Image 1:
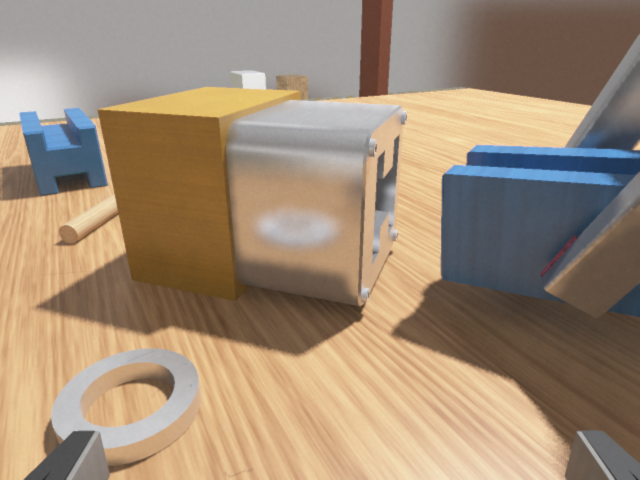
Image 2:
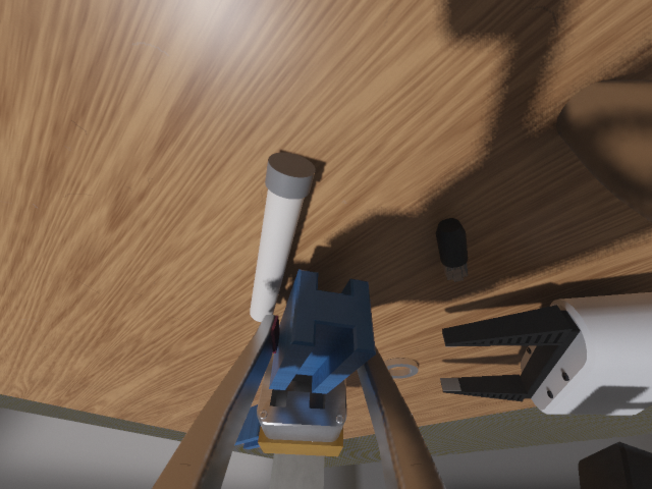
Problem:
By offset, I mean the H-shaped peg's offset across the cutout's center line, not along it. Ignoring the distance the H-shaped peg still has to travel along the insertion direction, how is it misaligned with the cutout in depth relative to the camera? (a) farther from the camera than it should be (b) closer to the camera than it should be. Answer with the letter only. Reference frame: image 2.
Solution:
a
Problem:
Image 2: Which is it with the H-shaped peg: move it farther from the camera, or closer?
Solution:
Move it closer to the camera, 2 mm.
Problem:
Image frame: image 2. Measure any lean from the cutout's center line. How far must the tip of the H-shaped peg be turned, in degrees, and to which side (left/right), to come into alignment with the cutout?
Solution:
11.8 degrees, right
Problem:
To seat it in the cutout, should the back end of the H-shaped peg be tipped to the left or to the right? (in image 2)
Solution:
left
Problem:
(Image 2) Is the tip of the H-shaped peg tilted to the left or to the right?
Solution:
The tip is tilted to the left.
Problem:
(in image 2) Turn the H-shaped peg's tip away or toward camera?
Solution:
toward
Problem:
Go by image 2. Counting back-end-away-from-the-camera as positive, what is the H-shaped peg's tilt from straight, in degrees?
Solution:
-6.5 degrees
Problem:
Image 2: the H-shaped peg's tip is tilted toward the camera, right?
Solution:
no
